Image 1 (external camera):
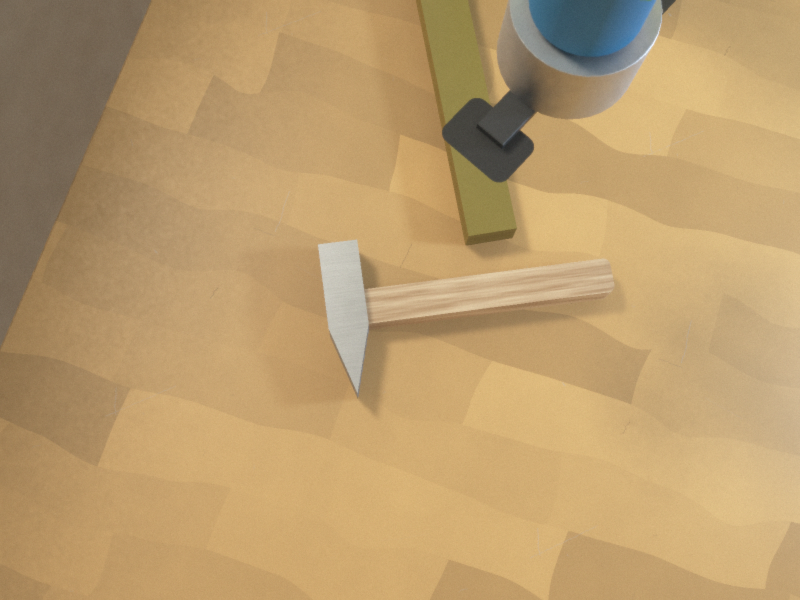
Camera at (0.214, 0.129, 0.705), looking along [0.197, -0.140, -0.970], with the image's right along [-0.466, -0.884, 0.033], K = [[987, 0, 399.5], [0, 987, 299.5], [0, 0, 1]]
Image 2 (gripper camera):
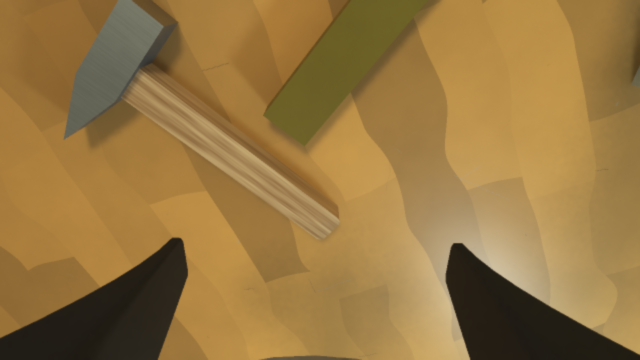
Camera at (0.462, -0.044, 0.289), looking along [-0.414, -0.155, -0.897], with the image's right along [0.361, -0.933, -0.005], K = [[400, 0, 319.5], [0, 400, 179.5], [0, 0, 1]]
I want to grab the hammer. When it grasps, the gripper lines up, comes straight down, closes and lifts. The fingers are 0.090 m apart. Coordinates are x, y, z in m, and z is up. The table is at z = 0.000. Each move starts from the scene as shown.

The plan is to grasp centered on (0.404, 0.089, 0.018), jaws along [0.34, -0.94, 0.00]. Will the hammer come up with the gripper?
No.

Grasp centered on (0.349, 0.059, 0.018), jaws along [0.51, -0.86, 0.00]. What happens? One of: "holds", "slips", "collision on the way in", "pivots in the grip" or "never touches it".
slips

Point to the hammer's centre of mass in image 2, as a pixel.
(132, 73)
